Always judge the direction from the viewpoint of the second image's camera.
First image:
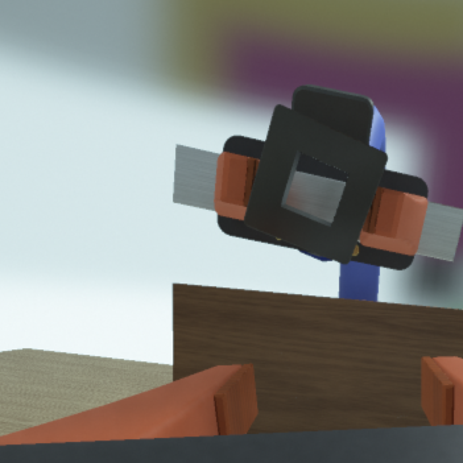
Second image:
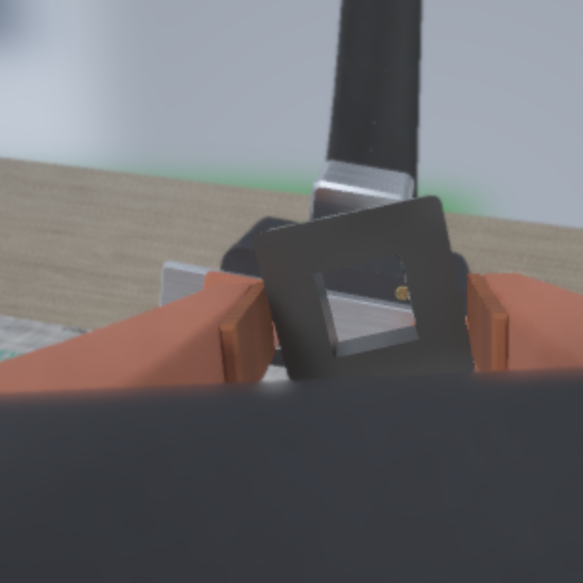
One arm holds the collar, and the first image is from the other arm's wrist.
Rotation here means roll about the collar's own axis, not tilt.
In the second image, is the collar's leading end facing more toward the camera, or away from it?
away
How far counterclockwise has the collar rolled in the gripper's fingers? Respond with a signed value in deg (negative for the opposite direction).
10.2
